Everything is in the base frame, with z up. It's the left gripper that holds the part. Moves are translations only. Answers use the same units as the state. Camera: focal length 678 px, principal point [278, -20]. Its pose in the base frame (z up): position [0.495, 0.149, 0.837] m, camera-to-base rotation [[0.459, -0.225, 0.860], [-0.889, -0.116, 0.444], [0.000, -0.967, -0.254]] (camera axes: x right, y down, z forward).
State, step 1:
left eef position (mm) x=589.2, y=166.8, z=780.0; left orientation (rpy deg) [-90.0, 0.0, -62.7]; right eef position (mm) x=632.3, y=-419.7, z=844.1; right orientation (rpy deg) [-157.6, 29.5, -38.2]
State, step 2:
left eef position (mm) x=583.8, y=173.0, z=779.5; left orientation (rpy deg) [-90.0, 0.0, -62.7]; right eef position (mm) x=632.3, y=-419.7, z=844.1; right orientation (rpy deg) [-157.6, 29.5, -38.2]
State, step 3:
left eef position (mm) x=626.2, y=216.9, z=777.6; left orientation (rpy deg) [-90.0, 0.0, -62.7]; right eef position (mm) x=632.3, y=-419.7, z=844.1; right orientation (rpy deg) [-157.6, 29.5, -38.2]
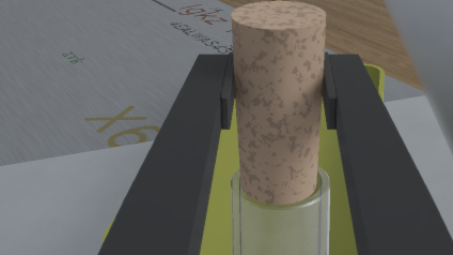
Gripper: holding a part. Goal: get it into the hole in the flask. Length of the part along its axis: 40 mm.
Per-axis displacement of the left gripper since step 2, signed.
x=42.4, y=43.9, z=-1.9
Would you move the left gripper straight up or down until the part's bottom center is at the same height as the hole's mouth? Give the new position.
x=626.2, y=216.9, z=774.7
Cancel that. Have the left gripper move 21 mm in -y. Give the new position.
x=626.2, y=195.9, z=777.6
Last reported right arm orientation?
[-157.6, 29.5, -38.2]
